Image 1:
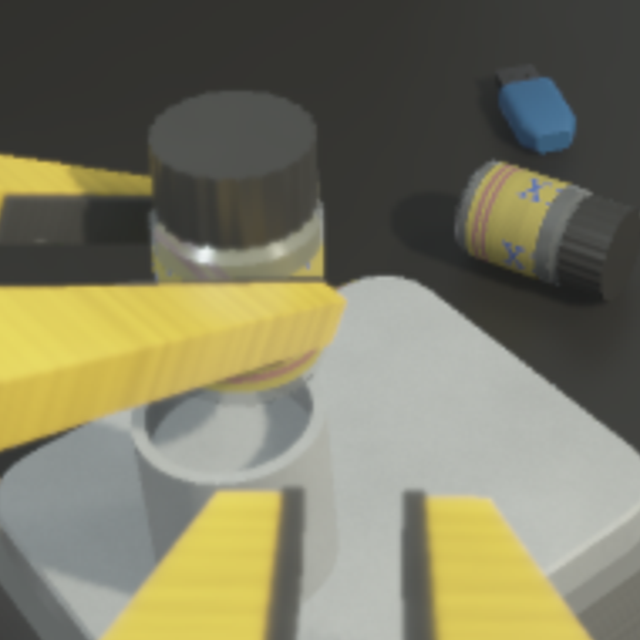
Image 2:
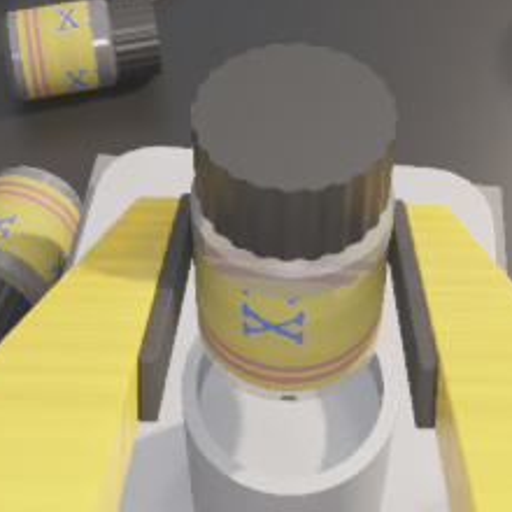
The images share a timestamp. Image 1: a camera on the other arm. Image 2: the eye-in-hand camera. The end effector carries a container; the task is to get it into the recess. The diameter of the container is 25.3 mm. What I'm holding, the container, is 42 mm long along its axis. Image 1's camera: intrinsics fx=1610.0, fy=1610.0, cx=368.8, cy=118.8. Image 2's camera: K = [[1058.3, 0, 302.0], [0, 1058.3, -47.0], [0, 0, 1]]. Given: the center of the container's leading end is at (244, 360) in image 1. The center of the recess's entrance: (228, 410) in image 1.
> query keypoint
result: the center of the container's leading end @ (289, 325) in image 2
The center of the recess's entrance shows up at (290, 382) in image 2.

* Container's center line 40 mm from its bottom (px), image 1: (233, 143)
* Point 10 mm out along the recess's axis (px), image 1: (222, 363)
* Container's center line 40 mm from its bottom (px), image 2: (294, 122)
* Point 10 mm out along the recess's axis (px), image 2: (291, 345)
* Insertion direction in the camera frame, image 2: [-0.02, 0.76, 0.65]
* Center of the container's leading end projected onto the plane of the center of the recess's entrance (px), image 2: (288, 353)
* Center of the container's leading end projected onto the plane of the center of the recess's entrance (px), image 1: (248, 396)
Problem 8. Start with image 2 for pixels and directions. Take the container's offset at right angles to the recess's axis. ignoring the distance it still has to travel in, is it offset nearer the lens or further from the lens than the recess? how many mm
further from the lens, 4 mm
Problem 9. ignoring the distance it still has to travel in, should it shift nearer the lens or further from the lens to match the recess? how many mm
nearer the lens, 4 mm
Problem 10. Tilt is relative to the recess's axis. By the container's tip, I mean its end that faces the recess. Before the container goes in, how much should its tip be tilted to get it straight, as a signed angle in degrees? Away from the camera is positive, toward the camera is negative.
+4°
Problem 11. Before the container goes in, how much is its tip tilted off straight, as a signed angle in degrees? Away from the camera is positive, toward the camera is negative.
-4°
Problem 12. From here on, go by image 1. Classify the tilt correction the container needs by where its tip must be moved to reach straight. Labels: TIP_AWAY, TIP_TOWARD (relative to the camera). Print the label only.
TIP_AWAY
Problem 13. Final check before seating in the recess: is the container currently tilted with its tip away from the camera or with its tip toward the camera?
It is tilted with its tip 2° toward the camera.
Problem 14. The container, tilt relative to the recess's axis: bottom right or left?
Left
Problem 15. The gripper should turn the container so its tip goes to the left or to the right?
So the tip goes to the right.
